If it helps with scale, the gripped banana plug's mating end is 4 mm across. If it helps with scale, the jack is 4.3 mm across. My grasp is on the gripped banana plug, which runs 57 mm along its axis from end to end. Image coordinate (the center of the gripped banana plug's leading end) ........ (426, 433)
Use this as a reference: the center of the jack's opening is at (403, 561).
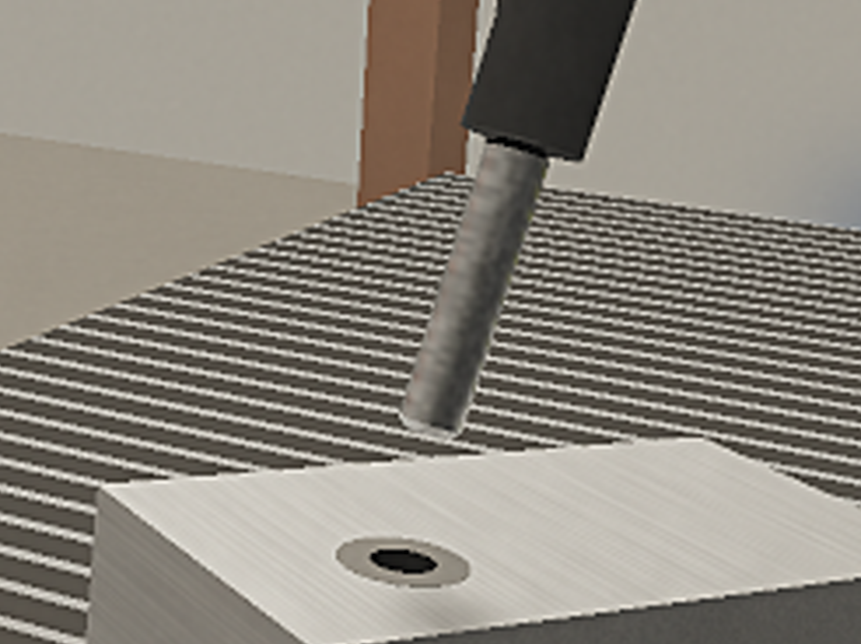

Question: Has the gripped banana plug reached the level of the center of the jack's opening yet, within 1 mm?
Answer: No

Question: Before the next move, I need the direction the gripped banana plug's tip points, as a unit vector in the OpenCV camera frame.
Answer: [-0.29, 0.94, 0.17]

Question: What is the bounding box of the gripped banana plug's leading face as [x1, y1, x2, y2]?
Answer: [404, 426, 448, 440]

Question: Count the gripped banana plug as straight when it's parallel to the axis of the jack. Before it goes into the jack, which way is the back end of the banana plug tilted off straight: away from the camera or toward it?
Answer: The back end is tilted 12° away from the camera.

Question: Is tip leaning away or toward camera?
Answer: toward

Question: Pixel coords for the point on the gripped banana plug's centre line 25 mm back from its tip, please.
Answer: (559, 26)

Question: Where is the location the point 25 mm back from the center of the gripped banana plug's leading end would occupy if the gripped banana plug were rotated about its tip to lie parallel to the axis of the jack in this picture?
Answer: (486, 7)

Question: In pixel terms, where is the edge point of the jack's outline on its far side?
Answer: (404, 550)

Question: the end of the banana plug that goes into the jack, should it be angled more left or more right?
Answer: right

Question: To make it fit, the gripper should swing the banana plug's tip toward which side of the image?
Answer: Right

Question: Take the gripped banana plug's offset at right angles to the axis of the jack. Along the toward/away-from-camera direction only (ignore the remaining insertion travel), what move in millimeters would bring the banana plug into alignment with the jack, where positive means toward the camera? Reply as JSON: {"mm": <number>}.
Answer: {"mm": -2.2}

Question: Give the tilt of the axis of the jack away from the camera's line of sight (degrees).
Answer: 70°

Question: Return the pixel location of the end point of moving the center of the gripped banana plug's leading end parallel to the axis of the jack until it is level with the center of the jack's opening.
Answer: (406, 574)
